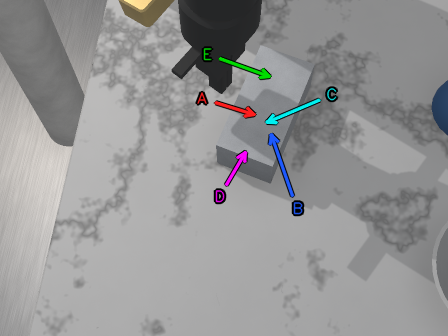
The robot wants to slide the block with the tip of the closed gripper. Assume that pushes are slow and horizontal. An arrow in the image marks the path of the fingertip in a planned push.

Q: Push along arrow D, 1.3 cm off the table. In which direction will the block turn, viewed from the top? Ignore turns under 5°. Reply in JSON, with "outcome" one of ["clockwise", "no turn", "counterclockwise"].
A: {"outcome": "no turn"}
